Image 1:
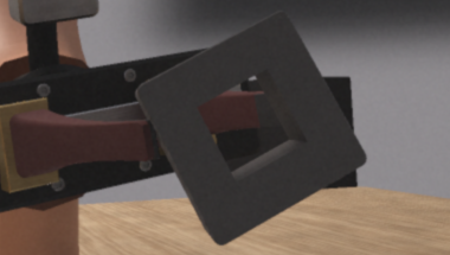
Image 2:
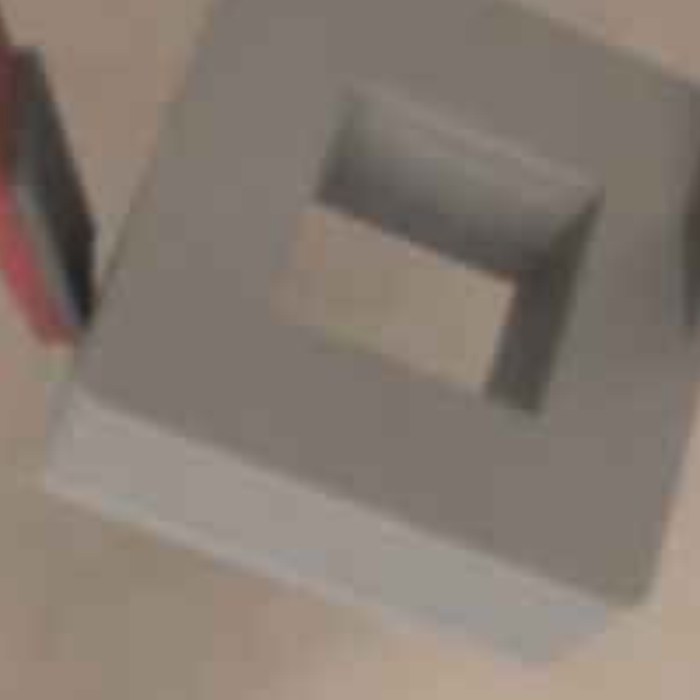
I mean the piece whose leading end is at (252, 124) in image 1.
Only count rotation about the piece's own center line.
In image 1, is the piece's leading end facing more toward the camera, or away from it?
Toward

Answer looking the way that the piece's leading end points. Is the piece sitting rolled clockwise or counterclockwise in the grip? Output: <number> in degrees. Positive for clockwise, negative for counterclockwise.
17

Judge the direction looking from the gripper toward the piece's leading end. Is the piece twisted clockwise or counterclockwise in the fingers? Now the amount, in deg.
Clockwise, 17°

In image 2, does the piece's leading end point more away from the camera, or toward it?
Away
